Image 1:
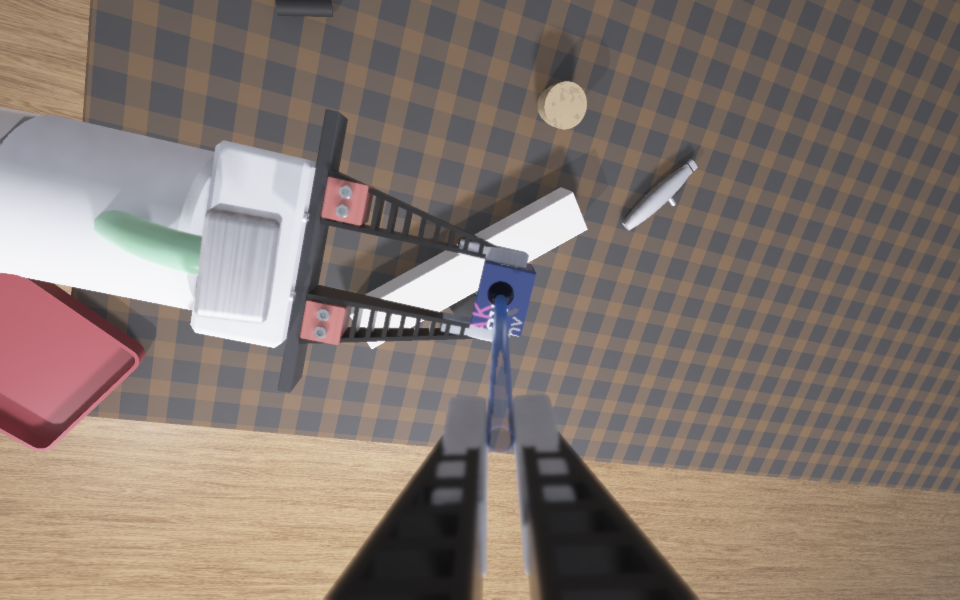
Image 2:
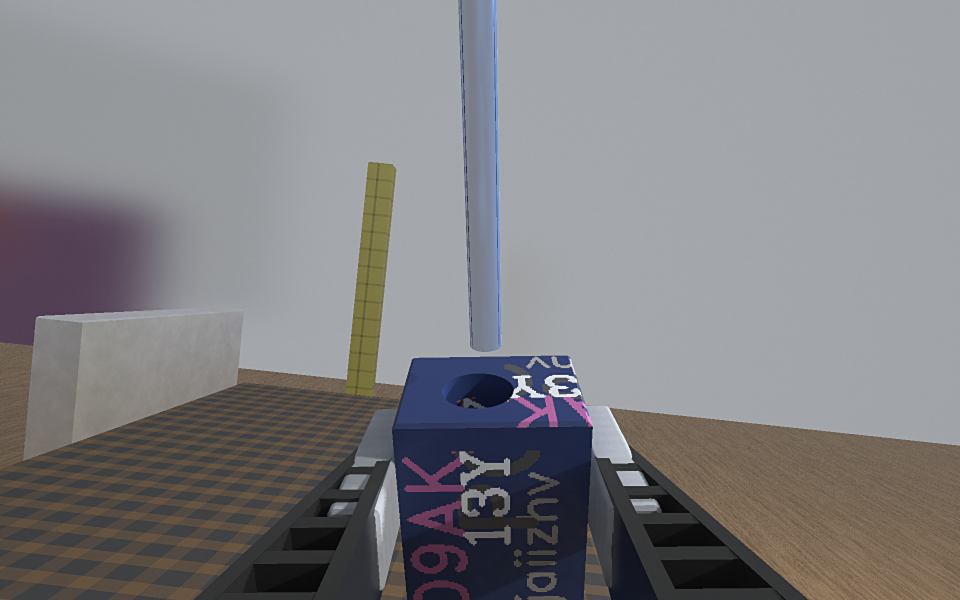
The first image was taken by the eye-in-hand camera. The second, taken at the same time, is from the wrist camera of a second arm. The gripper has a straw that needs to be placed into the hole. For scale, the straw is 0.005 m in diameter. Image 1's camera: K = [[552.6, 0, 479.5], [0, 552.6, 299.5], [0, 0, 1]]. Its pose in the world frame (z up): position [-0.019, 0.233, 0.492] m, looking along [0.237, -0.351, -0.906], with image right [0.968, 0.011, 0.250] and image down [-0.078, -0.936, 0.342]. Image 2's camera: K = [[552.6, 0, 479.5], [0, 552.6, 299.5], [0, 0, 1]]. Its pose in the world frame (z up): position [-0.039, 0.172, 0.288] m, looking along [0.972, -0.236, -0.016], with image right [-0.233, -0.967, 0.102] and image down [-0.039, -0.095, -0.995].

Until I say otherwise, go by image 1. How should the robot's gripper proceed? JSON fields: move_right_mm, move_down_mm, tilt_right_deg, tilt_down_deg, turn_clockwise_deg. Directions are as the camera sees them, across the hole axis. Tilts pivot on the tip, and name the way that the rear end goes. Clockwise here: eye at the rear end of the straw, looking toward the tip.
{"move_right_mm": -0.1, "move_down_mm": -1.5, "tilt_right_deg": 0, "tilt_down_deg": 0, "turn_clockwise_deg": 0}
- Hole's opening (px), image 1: [500, 294]
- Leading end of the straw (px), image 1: [500, 300]
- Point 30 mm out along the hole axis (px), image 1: [500, 306]
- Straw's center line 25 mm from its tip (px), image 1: [500, 311]
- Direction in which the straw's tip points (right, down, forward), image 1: [0.04, -0.16, 0.99]
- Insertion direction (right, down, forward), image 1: [0.04, -0.16, 0.99]
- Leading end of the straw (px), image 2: [485, 345]
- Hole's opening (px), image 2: [477, 390]
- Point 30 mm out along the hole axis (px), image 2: [472, 207]
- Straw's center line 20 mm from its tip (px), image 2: [482, 221]
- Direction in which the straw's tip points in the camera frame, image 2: [0.03, 0.94, 0.34]
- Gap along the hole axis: 7.8 mm
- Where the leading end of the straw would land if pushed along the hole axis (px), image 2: [486, 388]
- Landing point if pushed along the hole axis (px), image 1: [500, 297]
